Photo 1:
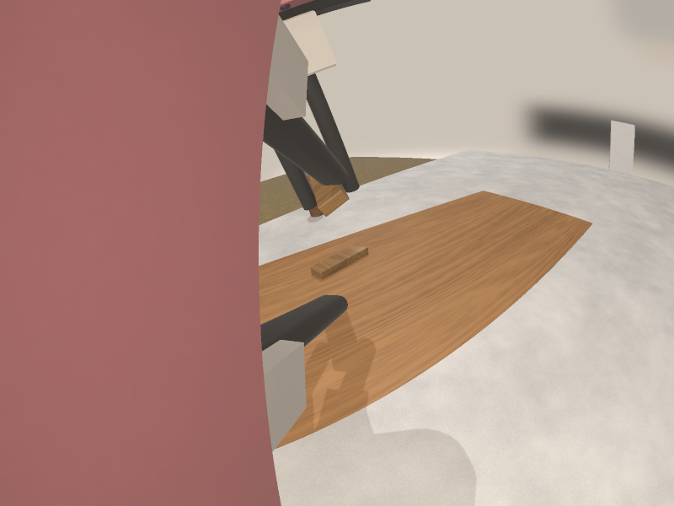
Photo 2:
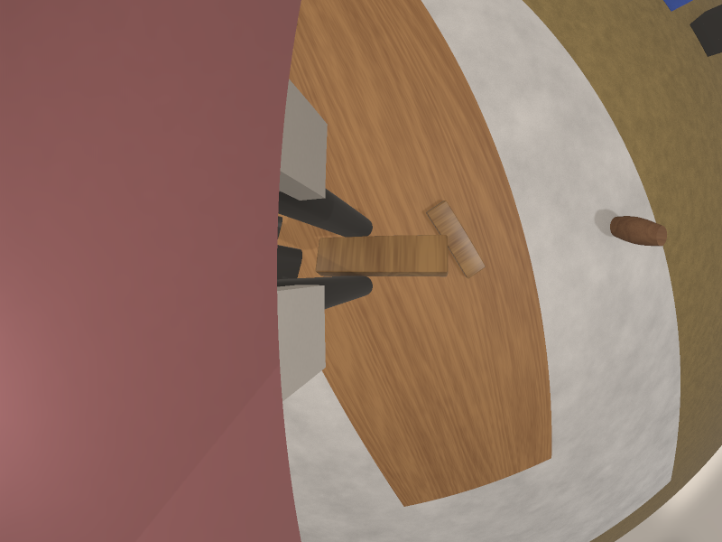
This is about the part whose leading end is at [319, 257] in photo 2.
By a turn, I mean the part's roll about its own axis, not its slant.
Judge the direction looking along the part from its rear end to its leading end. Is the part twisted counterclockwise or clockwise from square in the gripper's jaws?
Clockwise
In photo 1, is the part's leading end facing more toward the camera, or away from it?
Toward
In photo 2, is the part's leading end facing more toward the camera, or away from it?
Away
